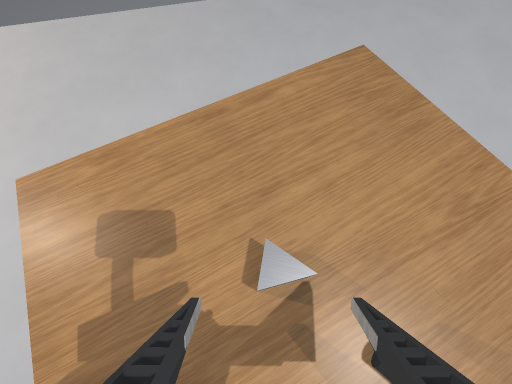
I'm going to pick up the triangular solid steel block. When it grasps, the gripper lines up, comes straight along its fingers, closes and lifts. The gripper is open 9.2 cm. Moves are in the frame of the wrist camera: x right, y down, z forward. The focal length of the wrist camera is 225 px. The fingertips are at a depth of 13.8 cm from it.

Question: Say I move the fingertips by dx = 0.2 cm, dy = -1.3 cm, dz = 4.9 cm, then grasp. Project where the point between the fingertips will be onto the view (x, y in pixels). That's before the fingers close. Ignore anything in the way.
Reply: (272, 259)

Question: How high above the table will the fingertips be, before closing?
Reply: 0.7 cm

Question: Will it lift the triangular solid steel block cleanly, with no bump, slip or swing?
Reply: Yes
